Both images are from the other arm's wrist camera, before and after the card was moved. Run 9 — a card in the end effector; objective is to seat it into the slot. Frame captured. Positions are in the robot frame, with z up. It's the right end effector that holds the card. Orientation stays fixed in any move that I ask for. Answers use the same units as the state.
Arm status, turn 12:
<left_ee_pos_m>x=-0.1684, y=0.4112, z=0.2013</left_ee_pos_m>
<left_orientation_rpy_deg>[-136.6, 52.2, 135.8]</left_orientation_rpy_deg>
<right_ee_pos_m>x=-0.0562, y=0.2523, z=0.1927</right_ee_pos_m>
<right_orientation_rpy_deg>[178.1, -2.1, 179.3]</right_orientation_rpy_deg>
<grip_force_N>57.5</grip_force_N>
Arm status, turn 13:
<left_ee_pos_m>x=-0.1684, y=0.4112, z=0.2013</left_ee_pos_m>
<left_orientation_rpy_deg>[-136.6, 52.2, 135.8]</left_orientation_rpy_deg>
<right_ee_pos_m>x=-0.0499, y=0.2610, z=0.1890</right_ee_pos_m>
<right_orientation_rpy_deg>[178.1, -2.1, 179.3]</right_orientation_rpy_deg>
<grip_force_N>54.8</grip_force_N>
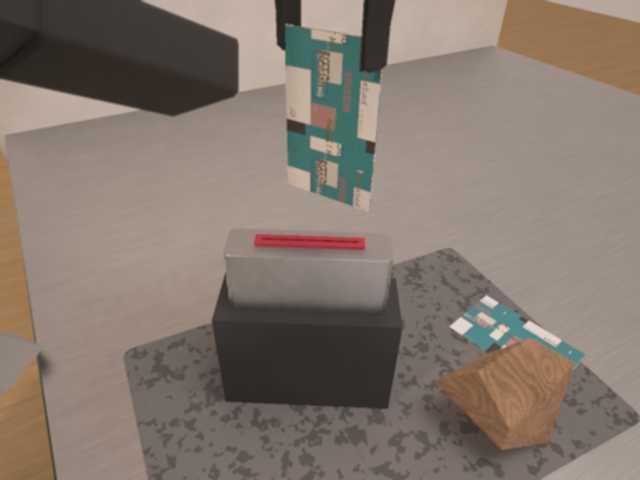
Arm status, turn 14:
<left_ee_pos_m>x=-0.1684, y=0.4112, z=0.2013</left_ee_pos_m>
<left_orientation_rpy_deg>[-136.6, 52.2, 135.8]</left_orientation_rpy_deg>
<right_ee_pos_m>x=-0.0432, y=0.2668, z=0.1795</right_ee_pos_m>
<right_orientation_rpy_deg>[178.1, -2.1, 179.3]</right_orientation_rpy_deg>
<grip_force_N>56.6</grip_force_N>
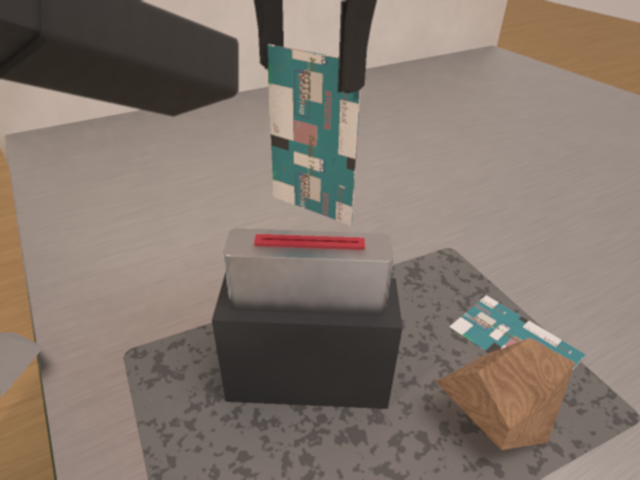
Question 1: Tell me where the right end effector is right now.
x=-0.0432, y=0.2668, z=0.1795
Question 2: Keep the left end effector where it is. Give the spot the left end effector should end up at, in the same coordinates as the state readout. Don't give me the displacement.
x=-0.1684, y=0.4112, z=0.2013
